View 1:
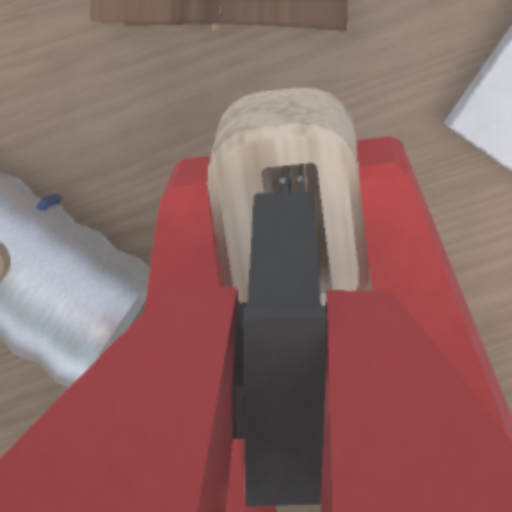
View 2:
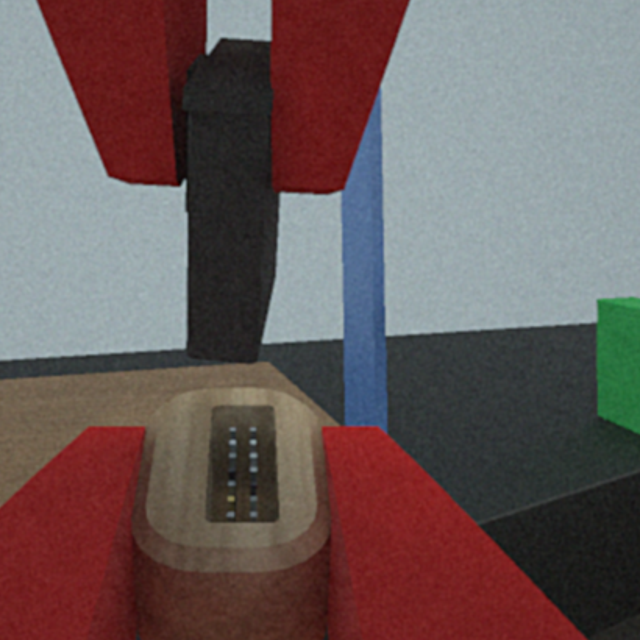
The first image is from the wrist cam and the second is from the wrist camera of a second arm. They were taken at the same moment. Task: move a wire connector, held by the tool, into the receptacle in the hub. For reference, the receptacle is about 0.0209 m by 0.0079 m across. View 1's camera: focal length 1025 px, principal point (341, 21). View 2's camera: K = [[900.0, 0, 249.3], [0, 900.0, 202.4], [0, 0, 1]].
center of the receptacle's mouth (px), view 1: (297, 231)
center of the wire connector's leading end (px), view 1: (283, 265)
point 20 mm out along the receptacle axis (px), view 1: (294, 310)
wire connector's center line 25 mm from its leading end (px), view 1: (284, 390)
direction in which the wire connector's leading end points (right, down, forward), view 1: [-0.06, -0.29, 0.96]
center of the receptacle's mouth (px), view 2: (242, 458)
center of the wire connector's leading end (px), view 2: (234, 314)
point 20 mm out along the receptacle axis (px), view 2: (242, 305)
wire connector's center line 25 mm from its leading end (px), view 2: (242, 99)
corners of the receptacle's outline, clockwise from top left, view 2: (211, 405), (274, 405), (280, 523), (204, 523)
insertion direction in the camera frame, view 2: [0.00, 0.92, 0.38]
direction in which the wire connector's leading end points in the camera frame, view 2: [-0.04, 0.92, 0.38]
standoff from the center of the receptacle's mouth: 16.5 mm
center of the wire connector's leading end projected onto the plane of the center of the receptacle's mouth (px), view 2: (235, 435)
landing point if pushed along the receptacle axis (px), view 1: (287, 204)
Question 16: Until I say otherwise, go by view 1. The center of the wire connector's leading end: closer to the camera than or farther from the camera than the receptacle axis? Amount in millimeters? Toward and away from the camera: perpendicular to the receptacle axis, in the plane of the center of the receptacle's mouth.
closer, 4.2 mm
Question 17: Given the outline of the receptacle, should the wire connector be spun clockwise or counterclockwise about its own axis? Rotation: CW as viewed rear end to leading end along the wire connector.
counterclockwise
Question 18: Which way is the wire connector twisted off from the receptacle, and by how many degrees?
Clockwise, 7°
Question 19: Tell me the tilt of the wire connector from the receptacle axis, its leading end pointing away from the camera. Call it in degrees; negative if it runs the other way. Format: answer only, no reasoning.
0
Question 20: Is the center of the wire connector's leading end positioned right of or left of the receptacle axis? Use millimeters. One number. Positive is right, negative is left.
-1.6
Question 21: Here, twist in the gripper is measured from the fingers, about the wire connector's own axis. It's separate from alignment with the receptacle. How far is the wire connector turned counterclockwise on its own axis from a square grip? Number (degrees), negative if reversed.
1
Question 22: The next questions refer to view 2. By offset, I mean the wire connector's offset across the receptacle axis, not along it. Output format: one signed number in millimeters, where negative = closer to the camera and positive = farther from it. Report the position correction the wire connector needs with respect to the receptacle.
-4.4
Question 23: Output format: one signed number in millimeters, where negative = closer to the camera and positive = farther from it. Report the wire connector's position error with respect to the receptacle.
4.4
